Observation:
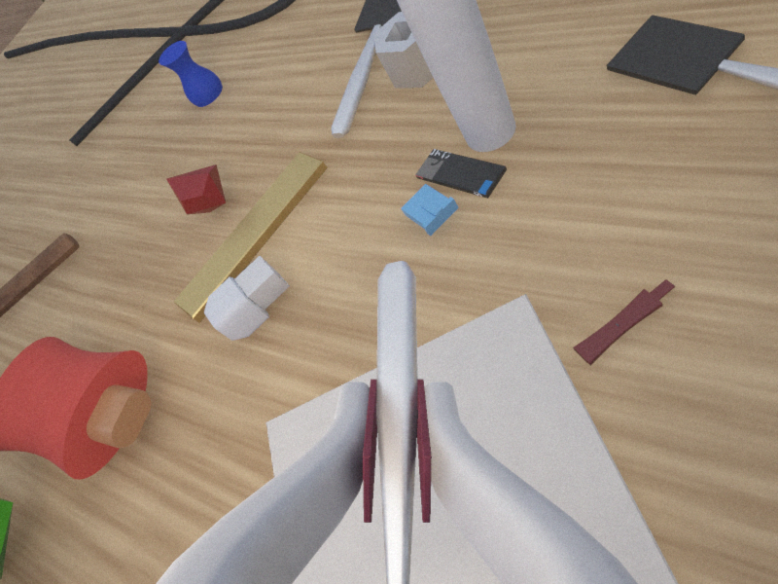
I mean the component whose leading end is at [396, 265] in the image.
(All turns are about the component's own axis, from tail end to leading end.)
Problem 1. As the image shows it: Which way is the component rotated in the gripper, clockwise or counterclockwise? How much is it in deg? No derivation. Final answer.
counterclockwise, 24 deg
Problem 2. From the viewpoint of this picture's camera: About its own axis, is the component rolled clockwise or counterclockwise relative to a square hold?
counterclockwise
